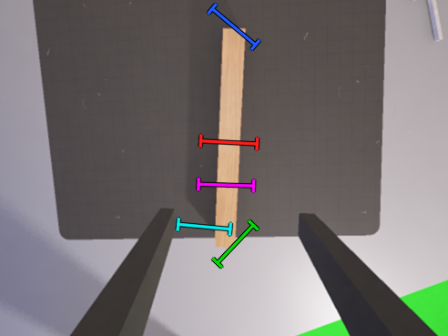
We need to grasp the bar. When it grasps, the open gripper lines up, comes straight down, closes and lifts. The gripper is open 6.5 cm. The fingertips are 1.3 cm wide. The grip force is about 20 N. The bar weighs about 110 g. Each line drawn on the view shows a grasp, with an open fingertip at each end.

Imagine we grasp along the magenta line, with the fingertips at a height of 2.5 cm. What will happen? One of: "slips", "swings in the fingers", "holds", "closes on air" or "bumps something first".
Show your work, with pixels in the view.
Open fingertips: (198, 184) and (253, 185)
Way in: clear.
The fingers overlap it by 0.5 cm from their tips.
Width at the pads: 2.3 cm
Once gripped, the pads press on it head-on.
Weight: about 110 g
Center of mass: (228, 141), 5.1 cm horizontally from the middle of where it's gripped
The pads can hold that.
Answer: holds
